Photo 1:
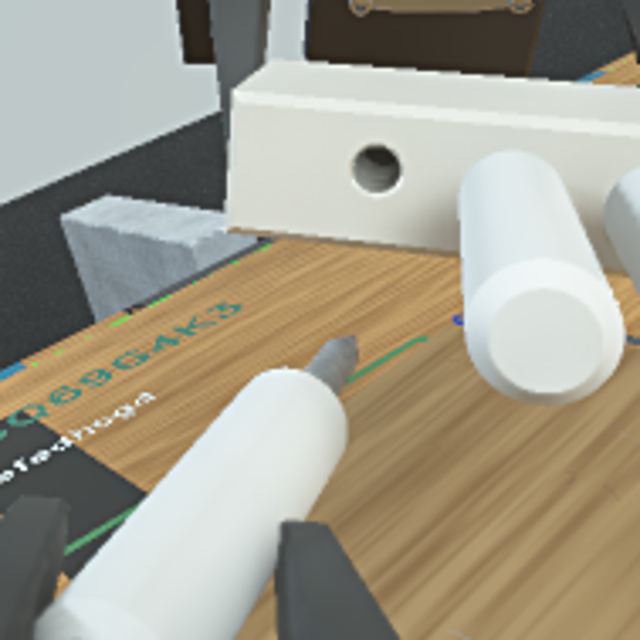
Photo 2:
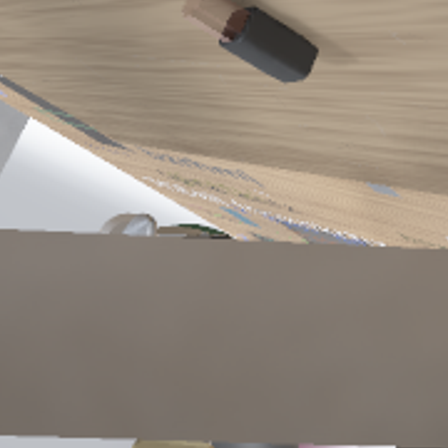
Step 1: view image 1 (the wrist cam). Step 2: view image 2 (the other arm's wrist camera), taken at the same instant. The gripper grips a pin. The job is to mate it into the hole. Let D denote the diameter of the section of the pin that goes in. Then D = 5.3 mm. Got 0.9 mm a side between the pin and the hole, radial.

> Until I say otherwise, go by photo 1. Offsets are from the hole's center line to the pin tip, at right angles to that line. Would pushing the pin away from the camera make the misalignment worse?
Yes

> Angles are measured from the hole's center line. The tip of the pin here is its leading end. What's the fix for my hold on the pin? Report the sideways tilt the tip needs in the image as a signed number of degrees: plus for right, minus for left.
-9.2°

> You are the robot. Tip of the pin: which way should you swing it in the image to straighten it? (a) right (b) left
b

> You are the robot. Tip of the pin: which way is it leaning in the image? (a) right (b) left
a
